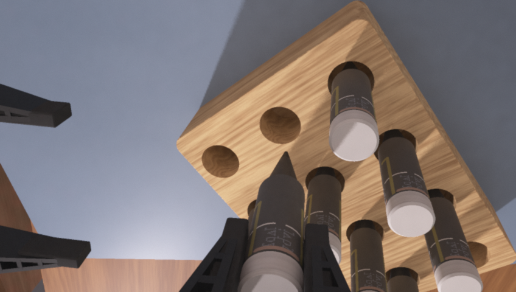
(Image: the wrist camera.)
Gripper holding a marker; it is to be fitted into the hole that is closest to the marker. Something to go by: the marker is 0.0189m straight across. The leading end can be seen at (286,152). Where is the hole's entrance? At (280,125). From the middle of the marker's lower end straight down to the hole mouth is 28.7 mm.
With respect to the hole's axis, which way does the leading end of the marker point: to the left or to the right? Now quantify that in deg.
2° left
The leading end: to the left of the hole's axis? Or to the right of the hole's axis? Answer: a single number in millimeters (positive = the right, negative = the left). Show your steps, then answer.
Leading end at (286,152), hole at (280,125)
Gap along the axis ≈ 28.7 mm
Pushed straight in, it lands at (292,126)
Its miss has a component of 11.7 px to the right
Scale that way ≈ 1.81 px/mm
Offset = 11.7 / 1.81 = 6.5 mm
Answer: 6.5
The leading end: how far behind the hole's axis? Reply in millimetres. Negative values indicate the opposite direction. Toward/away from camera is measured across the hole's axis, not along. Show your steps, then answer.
Leading end at (286,152), hole at (280,125)
Gap along the axis ≈ 28.7 mm
Pushed straight in, it lands at (292,126)
Its miss has a component of 2.5 px toward the viewer
Scale that way ≈ 1.6 px/mm
Offset = 2.5 / 1.6 = 1.6 mm
Answer: -1.6
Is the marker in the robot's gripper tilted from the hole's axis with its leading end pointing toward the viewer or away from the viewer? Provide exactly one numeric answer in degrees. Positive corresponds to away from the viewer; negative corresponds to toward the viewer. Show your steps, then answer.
Leading end at (286,152)
50 mm back along its center line: (279,208)
If it were straight, that would be at (271,218)
The difference has a component of 11.1 px toward the viewer
At about 2.0 px/mm, that's 11.1 / 2.0 = 5.6 mm
Its rear end leans asin(5.6 / 50) = 6° that way, so its leading end points away from the viewer
Answer: 6
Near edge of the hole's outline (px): (284,107)
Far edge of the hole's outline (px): (275,143)
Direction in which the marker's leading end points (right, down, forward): [0.11, -0.41, 0.90]
